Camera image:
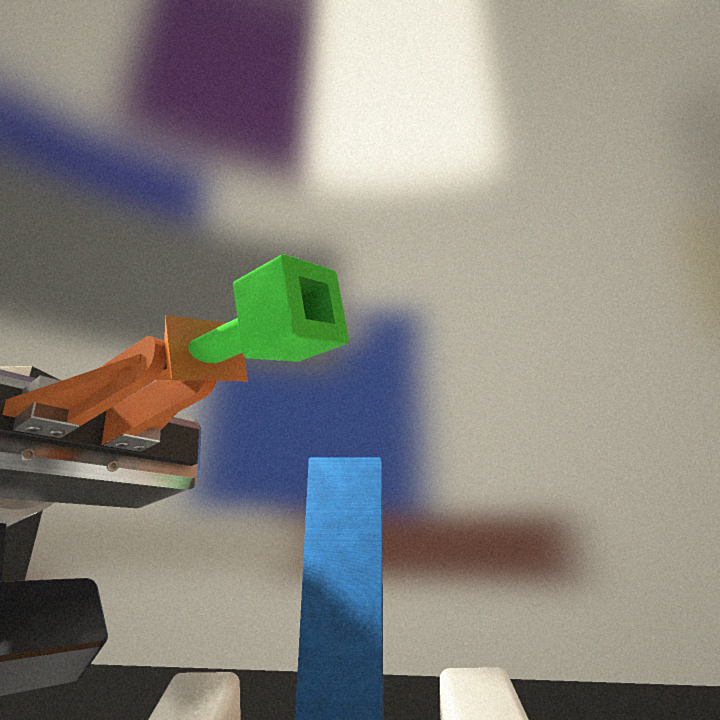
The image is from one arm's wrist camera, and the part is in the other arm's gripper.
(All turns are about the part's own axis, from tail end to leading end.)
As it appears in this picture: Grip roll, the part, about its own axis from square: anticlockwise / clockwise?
anticlockwise
